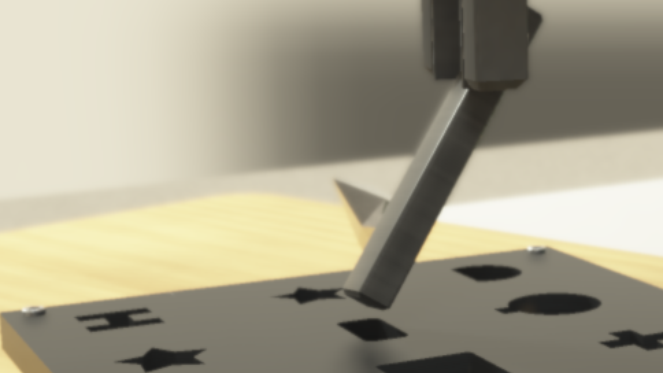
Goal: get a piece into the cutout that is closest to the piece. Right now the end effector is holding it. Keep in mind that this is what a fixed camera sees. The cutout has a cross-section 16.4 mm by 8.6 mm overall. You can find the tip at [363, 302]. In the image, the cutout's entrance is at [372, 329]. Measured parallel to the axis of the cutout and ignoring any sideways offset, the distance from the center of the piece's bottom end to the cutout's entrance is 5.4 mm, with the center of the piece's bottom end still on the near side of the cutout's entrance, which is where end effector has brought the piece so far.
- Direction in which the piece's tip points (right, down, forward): [-0.45, 0.88, -0.16]
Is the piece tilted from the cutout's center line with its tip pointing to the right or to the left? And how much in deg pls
30° left
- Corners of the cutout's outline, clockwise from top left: [333, 323], [377, 317], [411, 336], [366, 342]
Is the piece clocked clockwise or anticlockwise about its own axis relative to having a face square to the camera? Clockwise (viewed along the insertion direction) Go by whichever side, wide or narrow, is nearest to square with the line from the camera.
Anticlockwise
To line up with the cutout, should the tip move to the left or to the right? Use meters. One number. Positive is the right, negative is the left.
+0.0014
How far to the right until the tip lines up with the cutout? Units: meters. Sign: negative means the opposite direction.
+0.0014
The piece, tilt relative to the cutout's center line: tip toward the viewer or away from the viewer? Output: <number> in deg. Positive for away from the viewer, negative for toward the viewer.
-17
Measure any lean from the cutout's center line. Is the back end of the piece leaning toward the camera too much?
No
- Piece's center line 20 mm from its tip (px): [415, 205]
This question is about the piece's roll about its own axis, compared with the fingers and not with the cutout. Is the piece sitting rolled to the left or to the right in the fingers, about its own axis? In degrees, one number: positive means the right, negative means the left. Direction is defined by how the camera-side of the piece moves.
-7
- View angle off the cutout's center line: 76°
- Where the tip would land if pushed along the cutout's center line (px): [364, 331]
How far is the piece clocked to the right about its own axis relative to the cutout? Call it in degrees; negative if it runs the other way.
-11
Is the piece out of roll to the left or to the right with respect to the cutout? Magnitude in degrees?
11° left
